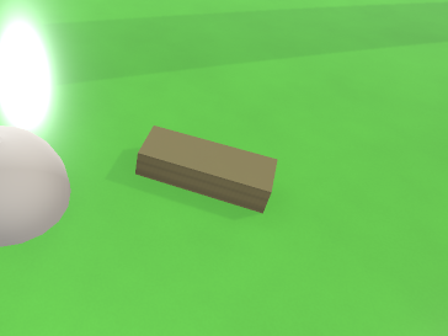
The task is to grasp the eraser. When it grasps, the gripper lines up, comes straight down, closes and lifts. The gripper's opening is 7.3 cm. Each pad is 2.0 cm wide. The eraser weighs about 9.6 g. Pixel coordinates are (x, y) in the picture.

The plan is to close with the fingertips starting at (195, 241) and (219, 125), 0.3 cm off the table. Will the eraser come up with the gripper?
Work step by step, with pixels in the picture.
Way in: clear.
The fingers overlap it by 0.8 cm from their tips.
Width at the pads: 2.1 cm
Once gripped, the pads press on it head-on.
Weight: about 9.6 g
Center of mass: (205, 166), 0.2 cm horizontally from the middle of where it's gripped
The pads can hold that.
Answer: Yes.
